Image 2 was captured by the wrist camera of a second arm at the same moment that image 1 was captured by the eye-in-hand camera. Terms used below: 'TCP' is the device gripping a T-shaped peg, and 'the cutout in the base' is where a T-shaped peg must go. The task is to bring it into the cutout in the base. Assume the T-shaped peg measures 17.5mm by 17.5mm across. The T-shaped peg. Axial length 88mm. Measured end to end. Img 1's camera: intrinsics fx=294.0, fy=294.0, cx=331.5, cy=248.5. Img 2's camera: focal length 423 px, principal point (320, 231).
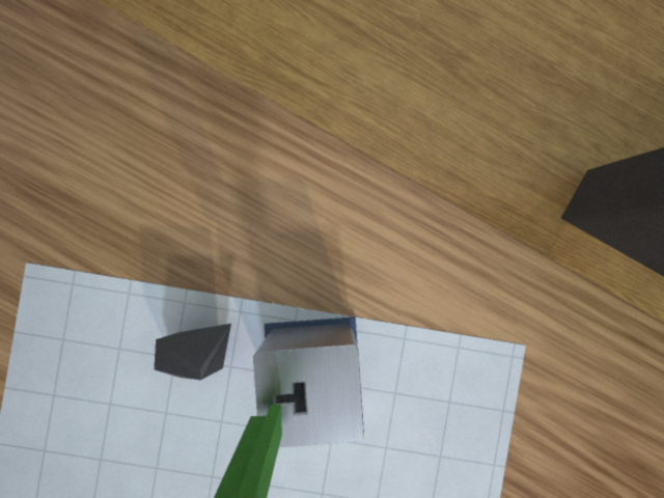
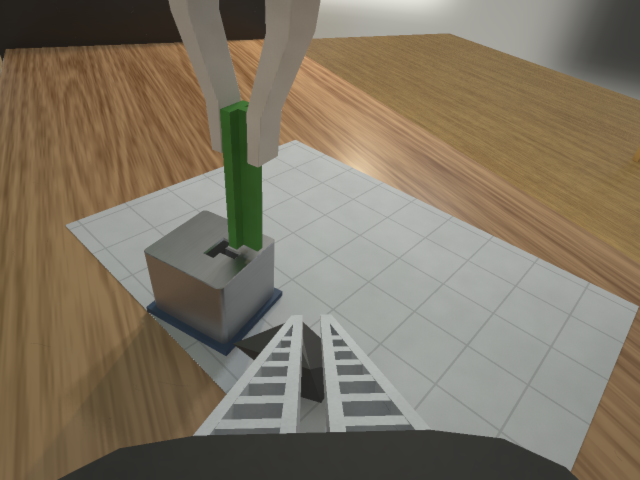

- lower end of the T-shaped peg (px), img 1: (266, 420)
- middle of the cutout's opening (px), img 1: (290, 399)
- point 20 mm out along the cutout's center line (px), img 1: (285, 419)
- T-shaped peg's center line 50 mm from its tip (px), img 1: (240, 493)
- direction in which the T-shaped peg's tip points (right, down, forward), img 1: [-0.02, 0.00, 1.00]
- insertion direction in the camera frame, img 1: [-0.02, 0.00, 1.00]
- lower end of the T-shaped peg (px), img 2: (249, 244)
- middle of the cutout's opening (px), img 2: (225, 250)
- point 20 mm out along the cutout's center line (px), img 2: (223, 225)
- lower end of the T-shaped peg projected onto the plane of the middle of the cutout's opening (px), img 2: (249, 251)
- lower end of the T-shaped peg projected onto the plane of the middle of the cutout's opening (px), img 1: (268, 413)
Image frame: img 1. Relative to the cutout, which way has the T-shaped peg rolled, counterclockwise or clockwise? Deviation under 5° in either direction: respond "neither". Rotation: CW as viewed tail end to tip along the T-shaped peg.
neither
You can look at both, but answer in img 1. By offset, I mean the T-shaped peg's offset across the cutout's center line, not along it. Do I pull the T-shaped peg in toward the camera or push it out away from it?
Pull it in toward the camera, 11.7 mm.
